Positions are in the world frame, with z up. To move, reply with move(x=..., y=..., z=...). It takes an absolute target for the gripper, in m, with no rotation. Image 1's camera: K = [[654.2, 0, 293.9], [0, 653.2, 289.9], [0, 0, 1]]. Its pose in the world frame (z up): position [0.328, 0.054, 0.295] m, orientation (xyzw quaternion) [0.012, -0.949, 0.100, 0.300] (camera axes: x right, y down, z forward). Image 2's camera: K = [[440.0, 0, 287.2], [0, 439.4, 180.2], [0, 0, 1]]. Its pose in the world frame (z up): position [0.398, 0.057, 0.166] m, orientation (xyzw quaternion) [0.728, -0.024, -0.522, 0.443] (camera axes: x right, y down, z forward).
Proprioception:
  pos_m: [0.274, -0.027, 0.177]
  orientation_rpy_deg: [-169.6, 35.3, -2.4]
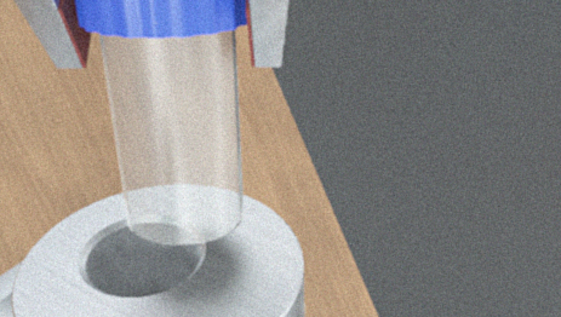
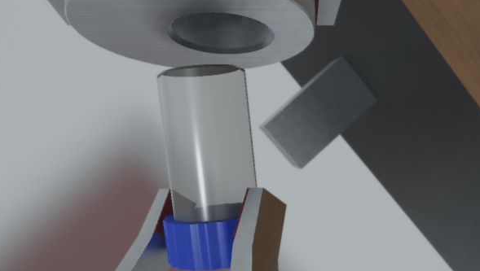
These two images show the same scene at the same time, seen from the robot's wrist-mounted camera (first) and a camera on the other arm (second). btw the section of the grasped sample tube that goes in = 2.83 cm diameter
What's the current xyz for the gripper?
[0.274, -0.027, 0.177]

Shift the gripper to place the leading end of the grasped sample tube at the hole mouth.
move(x=0.281, y=-0.020, z=0.166)

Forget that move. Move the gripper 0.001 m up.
move(x=0.274, y=-0.027, z=0.178)

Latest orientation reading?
[-169.6, 35.3, -2.4]
